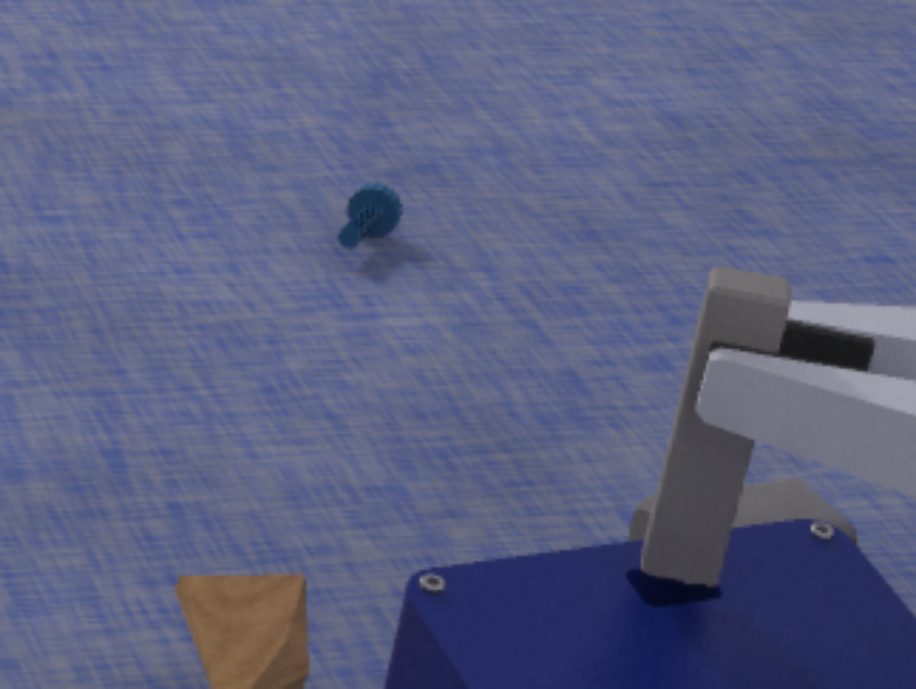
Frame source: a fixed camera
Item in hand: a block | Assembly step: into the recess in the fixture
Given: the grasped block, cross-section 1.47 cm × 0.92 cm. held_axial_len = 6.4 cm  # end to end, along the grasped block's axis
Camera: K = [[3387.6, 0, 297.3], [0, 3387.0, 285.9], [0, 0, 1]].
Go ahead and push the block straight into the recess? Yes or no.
No. Roll the block 30° counterclockwise, as seen from its rear end. Then slide it straight in.

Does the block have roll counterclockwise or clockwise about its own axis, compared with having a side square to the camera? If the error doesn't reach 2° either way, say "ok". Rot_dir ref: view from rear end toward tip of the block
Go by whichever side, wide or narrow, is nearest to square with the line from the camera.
Counterclockwise

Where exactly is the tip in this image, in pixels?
(679, 569)

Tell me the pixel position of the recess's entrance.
(674, 583)

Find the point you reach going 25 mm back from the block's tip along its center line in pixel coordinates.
(706, 461)

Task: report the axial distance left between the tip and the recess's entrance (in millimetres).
4

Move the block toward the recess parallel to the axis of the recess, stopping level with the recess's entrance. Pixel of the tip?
(674, 586)
